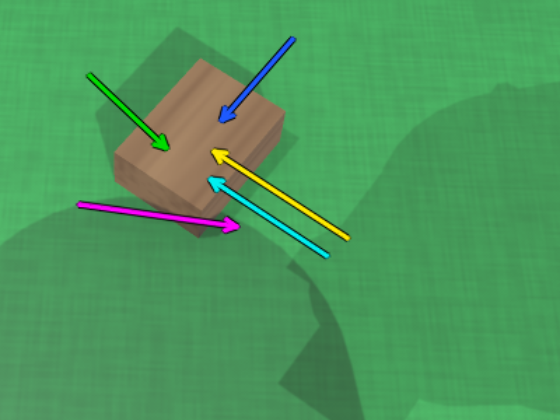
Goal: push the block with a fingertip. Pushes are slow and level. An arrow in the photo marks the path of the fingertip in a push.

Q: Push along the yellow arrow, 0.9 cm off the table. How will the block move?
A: It slides along with almost no turn.
